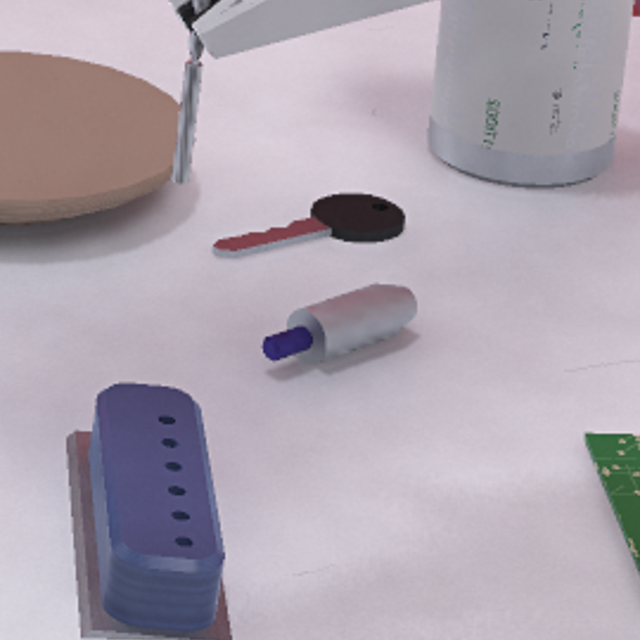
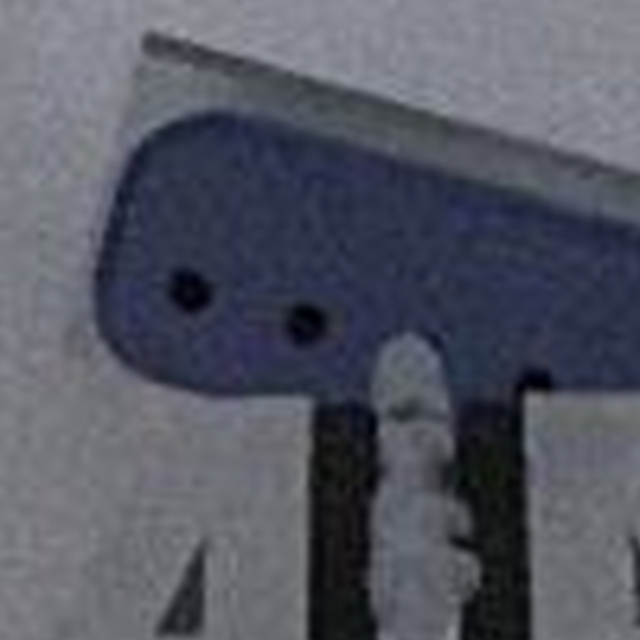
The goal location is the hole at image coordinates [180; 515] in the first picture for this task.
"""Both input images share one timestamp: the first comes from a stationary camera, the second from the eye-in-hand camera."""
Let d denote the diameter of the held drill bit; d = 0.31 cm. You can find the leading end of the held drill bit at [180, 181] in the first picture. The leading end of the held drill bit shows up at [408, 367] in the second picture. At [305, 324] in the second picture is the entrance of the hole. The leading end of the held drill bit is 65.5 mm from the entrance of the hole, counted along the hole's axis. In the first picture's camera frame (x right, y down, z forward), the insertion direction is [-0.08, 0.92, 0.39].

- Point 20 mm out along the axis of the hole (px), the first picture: [194, 422]
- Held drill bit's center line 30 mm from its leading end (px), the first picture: [198, 25]
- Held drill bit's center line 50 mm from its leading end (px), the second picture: [426, 596]
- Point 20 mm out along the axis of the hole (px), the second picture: [292, 362]
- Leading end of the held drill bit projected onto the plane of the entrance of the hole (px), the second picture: [409, 241]
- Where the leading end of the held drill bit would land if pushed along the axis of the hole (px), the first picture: [134, 495]
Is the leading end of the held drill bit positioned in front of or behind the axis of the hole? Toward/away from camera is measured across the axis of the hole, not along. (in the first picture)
Behind
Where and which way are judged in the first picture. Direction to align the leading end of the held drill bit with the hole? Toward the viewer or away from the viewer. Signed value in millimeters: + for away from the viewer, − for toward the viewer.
-4.6
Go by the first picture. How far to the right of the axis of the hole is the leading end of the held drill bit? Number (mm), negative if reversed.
-8.9
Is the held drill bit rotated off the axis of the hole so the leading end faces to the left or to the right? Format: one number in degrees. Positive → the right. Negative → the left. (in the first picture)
1
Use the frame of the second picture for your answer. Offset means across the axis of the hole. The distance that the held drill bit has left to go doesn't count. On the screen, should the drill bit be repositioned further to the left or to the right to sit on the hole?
It should be repositioned further to the left.
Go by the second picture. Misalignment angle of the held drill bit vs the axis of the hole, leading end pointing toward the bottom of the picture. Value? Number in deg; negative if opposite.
1
